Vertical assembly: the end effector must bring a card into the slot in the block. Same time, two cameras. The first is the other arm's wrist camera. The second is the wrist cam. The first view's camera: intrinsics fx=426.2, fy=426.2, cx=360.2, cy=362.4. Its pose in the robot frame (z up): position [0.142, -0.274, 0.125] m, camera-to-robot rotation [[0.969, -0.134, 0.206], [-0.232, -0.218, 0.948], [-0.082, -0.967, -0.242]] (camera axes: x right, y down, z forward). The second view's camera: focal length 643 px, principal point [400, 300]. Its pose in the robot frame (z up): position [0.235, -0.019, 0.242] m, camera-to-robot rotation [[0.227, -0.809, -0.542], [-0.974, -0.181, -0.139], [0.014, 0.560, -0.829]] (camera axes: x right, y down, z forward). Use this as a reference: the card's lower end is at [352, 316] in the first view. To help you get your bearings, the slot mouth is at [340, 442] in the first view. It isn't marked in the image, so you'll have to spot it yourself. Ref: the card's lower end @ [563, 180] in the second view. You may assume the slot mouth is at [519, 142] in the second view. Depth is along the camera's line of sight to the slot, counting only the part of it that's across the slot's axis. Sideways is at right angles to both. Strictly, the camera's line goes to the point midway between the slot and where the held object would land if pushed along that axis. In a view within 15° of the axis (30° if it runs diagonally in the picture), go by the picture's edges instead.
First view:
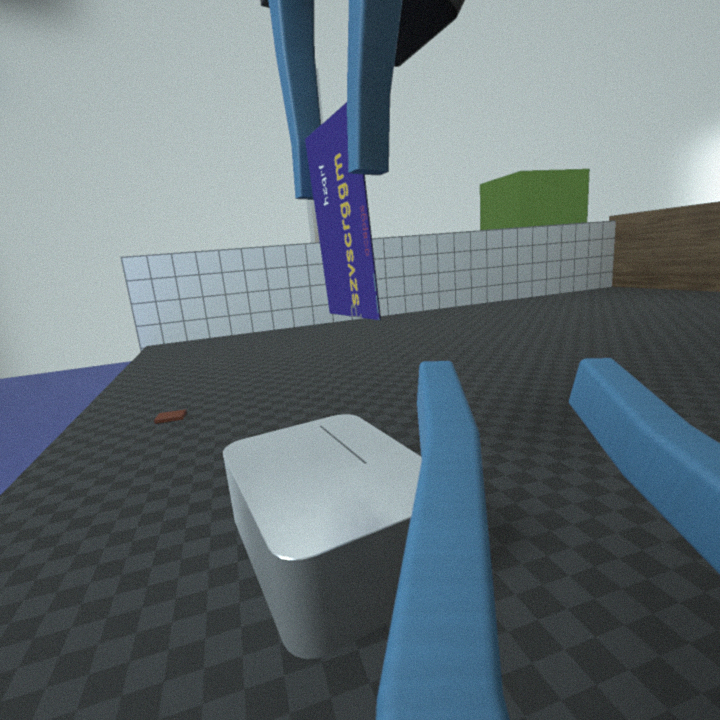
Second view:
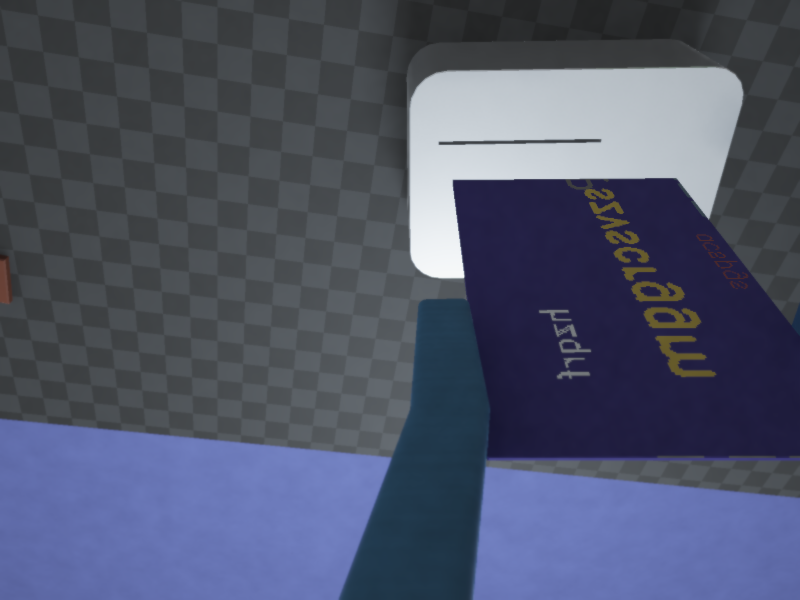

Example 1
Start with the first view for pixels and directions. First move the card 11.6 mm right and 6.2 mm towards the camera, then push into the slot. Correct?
No. That move goes the wrong way. Tilt the card's back end 2° right, pivoting on its tip. Shift the card 11.6 mm left and 6.2 mm towards the camera. Then push it straight in.
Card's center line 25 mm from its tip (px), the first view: [345, 263]
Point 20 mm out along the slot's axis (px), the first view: [336, 404]
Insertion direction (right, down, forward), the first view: [0.08, 0.97, 0.24]
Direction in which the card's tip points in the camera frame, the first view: [0.12, 0.96, 0.23]
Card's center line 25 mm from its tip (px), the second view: [586, 231]
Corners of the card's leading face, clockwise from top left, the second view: [458, 179], [670, 177], [669, 181], [457, 182]
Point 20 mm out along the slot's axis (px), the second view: [530, 165]
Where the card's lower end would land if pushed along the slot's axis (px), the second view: [520, 102]
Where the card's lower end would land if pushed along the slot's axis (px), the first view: [362, 435]
